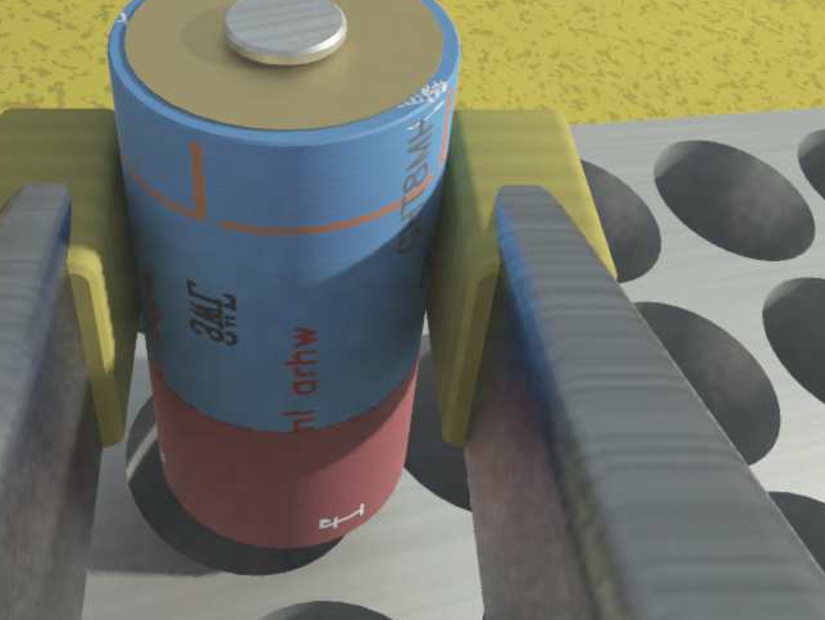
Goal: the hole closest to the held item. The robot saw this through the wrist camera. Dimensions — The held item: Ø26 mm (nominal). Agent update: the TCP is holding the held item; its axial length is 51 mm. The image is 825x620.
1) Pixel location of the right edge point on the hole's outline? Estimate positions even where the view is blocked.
[361, 501]
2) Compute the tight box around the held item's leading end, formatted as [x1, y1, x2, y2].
[161, 350, 405, 550]
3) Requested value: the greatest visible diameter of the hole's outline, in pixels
242 px
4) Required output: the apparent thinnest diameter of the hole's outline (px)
208 px
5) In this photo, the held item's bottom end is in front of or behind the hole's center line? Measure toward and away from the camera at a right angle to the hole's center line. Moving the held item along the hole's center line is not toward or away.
Behind
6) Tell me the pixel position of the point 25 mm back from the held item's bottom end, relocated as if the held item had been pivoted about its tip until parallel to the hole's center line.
[337, 292]
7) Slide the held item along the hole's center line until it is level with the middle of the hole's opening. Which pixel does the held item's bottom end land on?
[275, 463]
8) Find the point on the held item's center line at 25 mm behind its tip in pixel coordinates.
[283, 274]
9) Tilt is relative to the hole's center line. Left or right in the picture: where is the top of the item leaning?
Left
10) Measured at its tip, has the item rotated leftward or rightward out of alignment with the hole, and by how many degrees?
Rightward, 12°
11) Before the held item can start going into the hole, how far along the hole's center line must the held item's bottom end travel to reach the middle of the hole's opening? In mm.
4.5 mm
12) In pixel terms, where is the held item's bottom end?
[283, 441]
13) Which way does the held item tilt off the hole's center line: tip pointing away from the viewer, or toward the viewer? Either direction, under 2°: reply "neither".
neither
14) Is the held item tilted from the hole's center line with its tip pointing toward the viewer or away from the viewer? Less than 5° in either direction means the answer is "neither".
neither
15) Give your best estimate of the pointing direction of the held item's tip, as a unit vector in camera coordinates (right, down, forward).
[-0.01, 0.72, 0.69]
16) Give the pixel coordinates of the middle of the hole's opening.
[247, 461]
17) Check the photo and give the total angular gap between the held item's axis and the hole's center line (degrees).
12°
